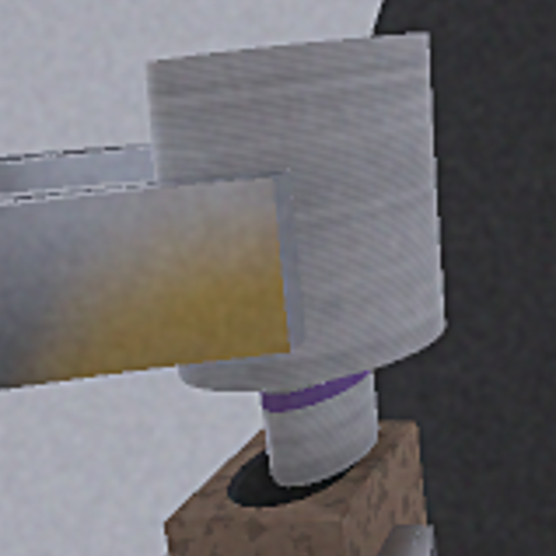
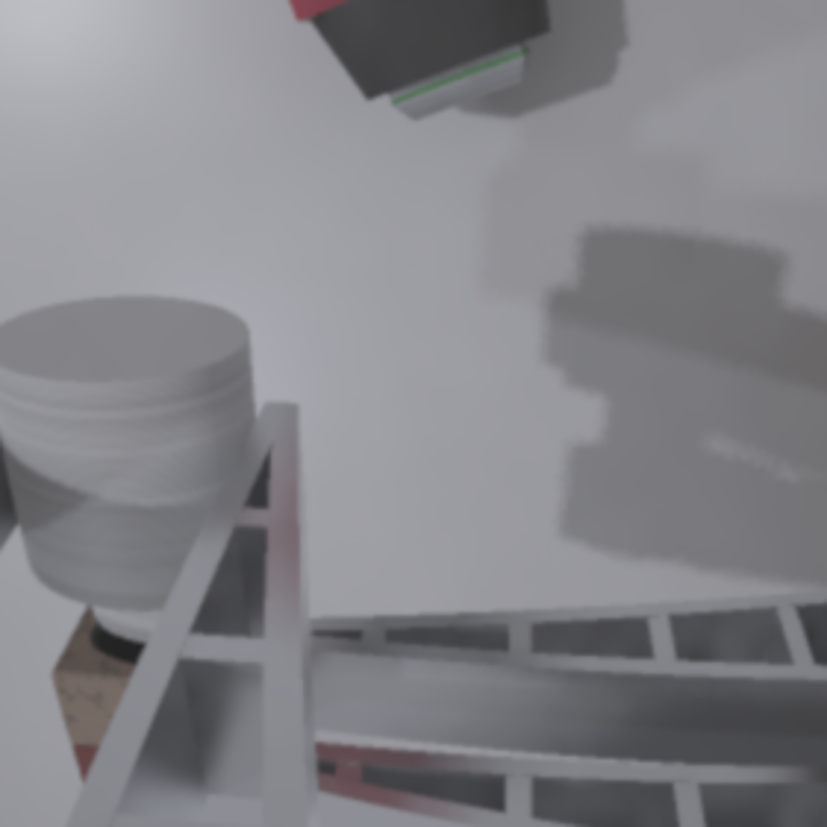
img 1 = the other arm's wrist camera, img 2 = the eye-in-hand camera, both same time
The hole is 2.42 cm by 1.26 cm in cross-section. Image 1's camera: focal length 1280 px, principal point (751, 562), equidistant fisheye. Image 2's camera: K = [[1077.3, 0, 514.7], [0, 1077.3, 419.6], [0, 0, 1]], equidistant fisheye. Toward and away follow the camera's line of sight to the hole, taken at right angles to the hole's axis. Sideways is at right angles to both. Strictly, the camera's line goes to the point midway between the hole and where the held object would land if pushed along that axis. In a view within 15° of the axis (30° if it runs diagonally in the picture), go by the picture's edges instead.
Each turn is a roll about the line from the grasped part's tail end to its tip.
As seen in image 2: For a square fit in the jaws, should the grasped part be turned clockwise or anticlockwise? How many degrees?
8 deg anticlockwise
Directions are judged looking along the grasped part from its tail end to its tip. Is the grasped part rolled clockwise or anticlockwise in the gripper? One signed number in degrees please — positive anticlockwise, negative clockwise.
-8
